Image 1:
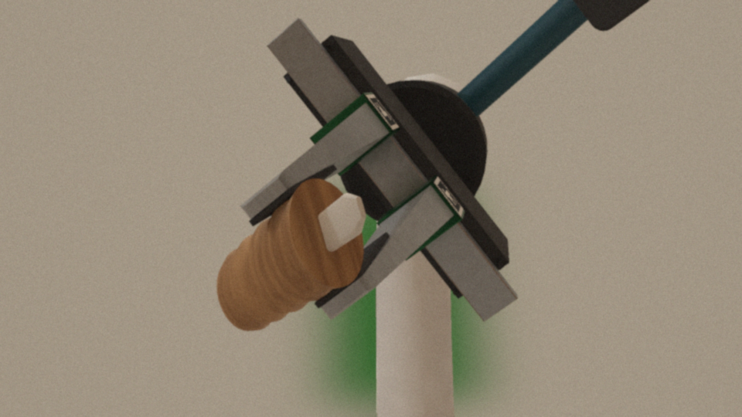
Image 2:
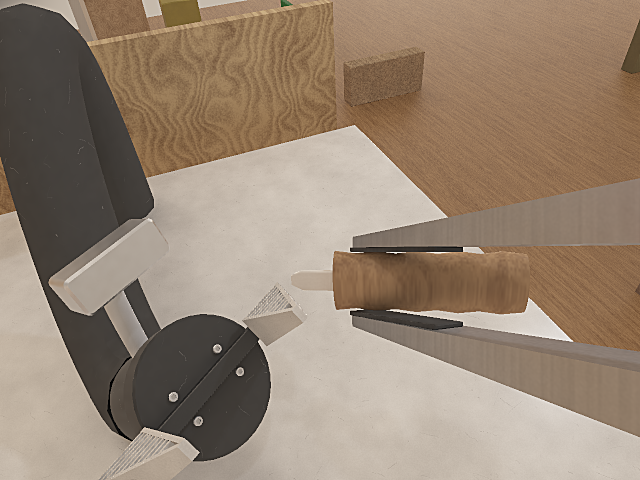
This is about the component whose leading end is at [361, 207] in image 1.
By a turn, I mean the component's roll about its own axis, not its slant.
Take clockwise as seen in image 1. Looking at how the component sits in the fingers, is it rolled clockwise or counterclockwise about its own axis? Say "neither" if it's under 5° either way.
clockwise
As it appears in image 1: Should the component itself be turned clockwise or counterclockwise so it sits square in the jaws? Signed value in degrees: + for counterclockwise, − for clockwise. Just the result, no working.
25.1
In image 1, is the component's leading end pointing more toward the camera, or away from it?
toward
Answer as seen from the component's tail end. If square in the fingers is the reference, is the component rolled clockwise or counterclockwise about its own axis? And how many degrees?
counterclockwise, 25.1°
